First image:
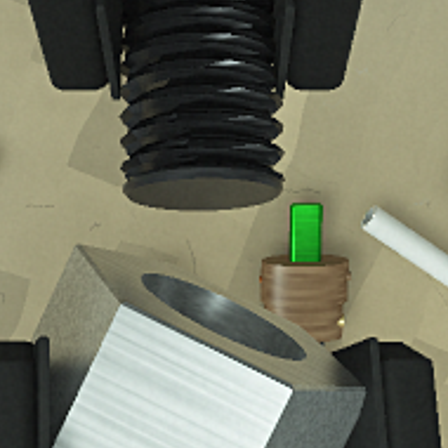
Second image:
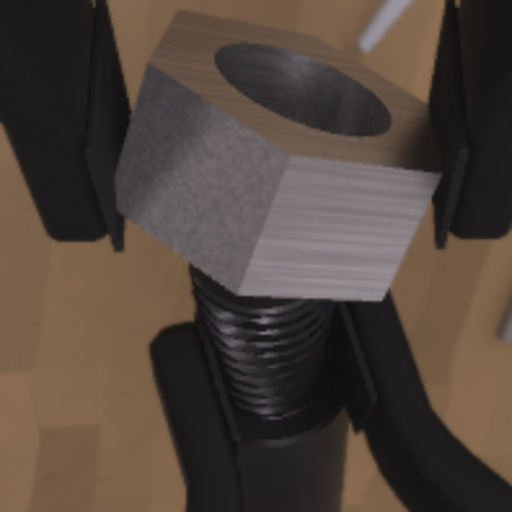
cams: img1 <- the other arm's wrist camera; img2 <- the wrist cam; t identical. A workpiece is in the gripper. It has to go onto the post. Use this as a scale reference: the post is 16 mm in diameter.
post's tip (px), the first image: [203, 195]
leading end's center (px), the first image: [223, 315]
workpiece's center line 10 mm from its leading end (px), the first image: [176, 412]
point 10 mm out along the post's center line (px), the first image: [205, 299]
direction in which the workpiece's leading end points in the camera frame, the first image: [0.43, -0.89, -0.12]
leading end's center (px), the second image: [255, 219]
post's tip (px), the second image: [262, 250]
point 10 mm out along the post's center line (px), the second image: [259, 191]
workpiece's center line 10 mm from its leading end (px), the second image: [291, 124]
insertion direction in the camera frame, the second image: [-0.02, 0.47, 0.88]
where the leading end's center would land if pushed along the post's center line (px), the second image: [259, 288]
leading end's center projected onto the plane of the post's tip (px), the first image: [221, 185]
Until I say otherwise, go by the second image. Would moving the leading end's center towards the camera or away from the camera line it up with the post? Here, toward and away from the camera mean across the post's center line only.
away
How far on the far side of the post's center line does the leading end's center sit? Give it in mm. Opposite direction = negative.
-4.7
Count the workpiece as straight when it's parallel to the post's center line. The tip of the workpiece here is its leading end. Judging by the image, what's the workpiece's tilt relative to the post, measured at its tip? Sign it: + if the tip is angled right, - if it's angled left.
-21°
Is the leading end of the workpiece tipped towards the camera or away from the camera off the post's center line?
towards
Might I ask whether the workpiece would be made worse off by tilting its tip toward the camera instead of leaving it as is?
Yes
